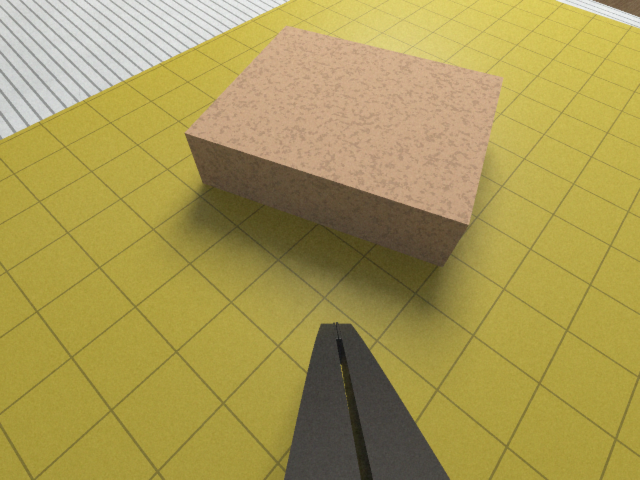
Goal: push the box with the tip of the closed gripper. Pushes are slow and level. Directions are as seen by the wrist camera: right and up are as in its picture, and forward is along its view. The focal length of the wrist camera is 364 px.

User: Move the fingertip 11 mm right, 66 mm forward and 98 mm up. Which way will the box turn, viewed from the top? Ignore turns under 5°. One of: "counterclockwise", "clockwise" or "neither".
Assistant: neither

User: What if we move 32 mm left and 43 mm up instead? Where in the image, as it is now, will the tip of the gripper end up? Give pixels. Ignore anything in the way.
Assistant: (257, 228)

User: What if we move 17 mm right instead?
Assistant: (377, 334)
